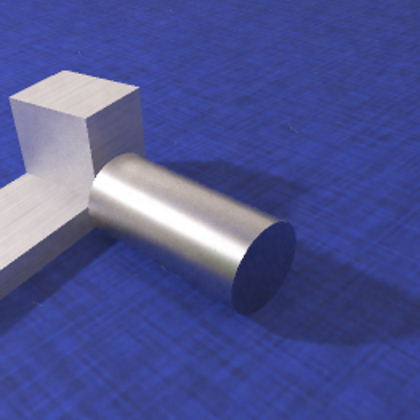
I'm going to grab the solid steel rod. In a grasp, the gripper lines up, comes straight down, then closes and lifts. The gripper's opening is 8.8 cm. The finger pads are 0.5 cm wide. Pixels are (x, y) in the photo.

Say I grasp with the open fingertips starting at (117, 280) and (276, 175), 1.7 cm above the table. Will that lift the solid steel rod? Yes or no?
Yes
